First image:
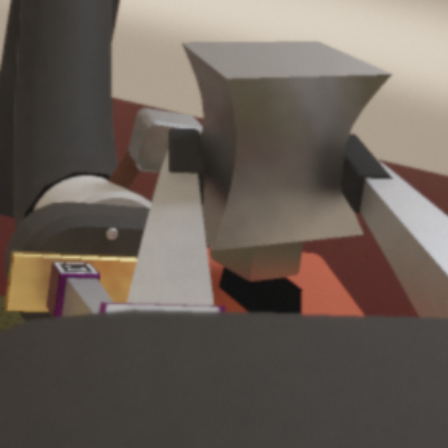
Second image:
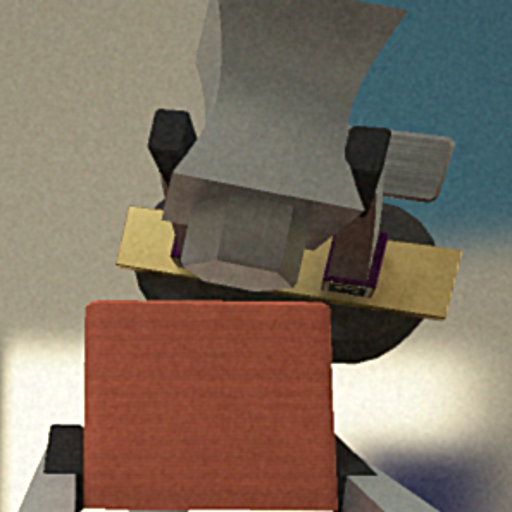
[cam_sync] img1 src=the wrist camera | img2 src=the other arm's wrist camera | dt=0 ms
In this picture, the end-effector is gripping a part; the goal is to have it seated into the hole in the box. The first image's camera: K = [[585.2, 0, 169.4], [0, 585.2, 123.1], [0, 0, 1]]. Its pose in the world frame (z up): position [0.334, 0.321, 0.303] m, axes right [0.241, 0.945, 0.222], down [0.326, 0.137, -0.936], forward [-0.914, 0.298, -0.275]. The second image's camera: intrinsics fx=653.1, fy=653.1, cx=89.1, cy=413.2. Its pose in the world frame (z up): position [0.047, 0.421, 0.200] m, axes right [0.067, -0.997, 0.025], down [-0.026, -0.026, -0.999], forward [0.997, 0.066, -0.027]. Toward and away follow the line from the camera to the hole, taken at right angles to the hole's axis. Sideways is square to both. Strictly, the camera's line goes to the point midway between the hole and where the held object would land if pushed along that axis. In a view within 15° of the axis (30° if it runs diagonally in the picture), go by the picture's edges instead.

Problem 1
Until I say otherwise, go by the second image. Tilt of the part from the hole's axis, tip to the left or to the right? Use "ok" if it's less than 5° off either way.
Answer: left
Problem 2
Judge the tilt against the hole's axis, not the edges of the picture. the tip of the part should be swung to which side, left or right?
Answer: right
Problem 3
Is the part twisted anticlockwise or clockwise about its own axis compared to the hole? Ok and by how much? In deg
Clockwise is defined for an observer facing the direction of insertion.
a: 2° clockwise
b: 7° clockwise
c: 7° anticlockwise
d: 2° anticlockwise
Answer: a
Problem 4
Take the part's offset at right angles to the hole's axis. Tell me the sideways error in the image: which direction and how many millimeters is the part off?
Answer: Right, 5 mm
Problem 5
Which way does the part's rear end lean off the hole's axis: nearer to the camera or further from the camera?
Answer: nearer
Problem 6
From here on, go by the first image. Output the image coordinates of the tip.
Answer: x=256, y=254
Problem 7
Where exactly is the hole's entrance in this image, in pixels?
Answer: x=261, y=288
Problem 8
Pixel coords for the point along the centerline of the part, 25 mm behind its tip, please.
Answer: x=265, y=173
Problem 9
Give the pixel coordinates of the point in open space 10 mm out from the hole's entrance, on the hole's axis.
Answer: x=274, y=260
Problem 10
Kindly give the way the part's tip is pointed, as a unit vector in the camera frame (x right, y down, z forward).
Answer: [-0.05, 0.94, 0.34]
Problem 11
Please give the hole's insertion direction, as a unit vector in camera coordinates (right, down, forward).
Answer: [-0.28, 0.87, 0.40]
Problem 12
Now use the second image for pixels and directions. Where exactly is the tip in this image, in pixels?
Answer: x=237, y=277
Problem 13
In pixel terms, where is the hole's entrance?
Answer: x=215, y=322
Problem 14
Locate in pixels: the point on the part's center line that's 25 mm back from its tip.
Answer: x=260, y=172
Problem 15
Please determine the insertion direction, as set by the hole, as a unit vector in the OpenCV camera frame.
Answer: [-0.01, 0.99, -0.12]
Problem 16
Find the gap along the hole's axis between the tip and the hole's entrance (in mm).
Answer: 10 mm
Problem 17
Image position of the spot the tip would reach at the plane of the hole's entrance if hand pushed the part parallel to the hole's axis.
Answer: x=238, y=320
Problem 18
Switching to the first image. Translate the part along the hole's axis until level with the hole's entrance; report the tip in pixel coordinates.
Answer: x=243, y=283
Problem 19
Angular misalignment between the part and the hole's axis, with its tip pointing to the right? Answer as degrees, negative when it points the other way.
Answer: 14
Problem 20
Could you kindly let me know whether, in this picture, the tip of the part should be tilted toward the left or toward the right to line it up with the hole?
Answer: The tip should be tilted toward the left.
